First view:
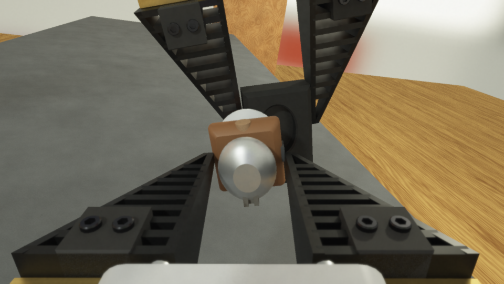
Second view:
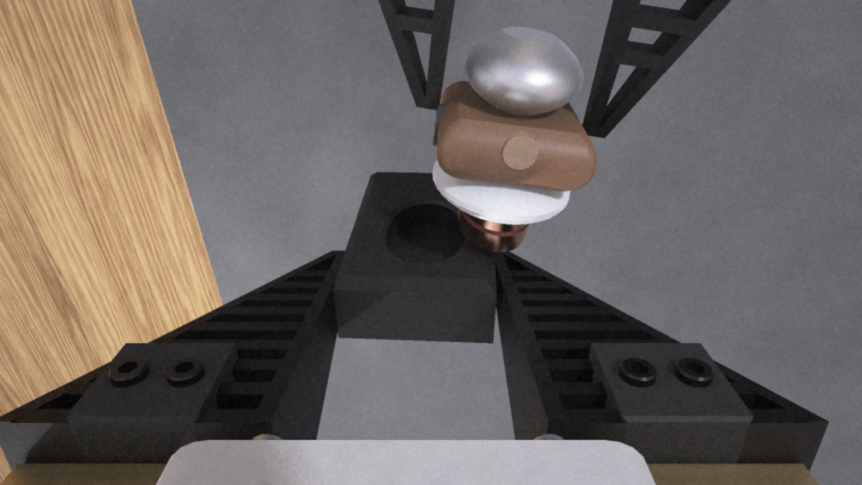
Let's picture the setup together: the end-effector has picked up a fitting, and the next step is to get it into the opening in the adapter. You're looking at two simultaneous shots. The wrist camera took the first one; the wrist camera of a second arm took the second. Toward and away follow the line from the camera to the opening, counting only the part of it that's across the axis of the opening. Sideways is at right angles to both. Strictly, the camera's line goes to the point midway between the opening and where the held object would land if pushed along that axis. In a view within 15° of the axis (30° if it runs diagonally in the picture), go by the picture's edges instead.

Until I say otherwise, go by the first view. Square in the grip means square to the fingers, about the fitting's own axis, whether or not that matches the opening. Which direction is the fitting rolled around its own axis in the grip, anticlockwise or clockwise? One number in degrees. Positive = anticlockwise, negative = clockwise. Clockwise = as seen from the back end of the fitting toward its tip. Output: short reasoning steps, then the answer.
Across its tip, its midline runs from (234, 135) to (263, 132)
Square in the fingers, that would run from (233, 134) to (264, 134)
So it's rolled about 7° anticlockwise
=> 7

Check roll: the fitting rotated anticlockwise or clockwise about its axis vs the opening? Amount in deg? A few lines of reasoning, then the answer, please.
Across its tip, its midline runs from (234, 135) to (263, 132)
Matched to the opening, that would run from (233, 135) to (263, 133)
So it's rolled about 2° anticlockwise
=> 2° anticlockwise

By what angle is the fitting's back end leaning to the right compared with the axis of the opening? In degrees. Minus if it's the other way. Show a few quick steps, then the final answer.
Tip at (248, 134)
30 mm back along its center line: (247, 162)
If it were straight, that would be at (256, 159)
The difference has a component of 9.1 px to the left
At about 2.35 px/mm, that's 9.1 / 2.35 = 3.9 mm
Its back end leans asin(3.9 / 30) = 7° that way, so its tip points to the right
=> -7
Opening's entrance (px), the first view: (278, 131)
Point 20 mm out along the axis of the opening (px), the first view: (286, 146)
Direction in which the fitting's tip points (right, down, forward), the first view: [0.01, -0.42, 0.91]
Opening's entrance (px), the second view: (425, 228)
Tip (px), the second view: (491, 225)
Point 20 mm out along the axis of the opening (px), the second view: (424, 151)
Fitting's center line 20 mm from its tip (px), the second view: (507, 145)
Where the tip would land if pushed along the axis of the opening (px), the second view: (490, 233)
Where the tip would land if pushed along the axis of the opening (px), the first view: (248, 132)
